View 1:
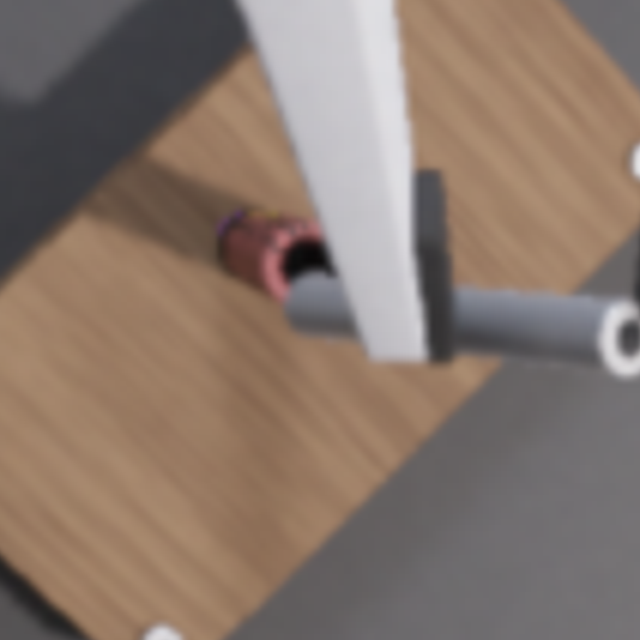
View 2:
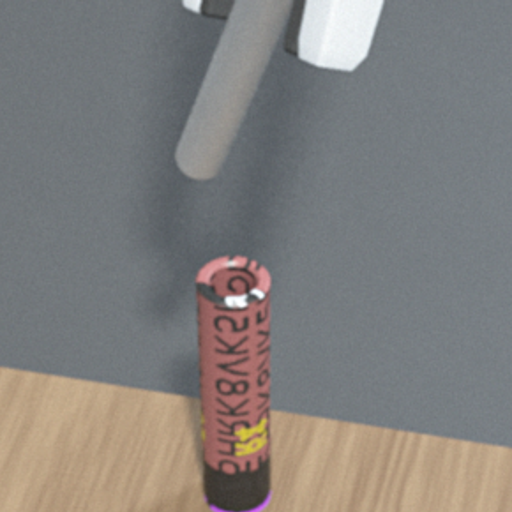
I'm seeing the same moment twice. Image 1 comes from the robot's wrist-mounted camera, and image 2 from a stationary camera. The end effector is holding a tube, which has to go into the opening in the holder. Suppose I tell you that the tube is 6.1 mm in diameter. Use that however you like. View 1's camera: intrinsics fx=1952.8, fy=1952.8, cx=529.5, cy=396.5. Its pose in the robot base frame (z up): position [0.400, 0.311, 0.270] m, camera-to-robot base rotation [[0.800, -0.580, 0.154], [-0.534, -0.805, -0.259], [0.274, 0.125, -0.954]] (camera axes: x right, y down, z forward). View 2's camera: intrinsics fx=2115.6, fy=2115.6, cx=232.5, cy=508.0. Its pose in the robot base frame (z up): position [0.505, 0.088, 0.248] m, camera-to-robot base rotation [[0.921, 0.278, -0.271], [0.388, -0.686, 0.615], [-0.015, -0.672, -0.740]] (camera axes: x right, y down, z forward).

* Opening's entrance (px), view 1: x=308, y=266
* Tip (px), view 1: x=310, y=306
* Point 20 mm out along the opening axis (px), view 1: x=342, y=279
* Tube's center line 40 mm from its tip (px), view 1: x=586, y=334
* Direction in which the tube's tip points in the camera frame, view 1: [-0.66, -0.09, 0.75]
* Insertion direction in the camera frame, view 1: [-0.27, -0.12, 0.95]
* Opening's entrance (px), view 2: x=232, y=279
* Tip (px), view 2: x=199, y=158
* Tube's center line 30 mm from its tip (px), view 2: x=255, y=24
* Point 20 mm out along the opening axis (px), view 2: x=230, y=159
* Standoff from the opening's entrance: 19.3 mm
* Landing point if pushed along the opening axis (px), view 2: x=203, y=273
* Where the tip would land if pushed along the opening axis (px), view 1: x=280, y=291

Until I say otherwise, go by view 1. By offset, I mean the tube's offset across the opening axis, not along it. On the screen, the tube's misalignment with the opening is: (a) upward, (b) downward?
(b) downward

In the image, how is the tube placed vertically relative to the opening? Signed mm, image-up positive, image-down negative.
-2.7 mm

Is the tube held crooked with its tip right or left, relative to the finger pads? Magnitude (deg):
Left, 41°

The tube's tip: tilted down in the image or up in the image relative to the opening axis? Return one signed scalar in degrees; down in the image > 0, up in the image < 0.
0

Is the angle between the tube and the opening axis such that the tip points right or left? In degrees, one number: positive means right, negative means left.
-25

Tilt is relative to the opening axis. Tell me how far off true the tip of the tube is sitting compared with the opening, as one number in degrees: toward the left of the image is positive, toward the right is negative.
25°
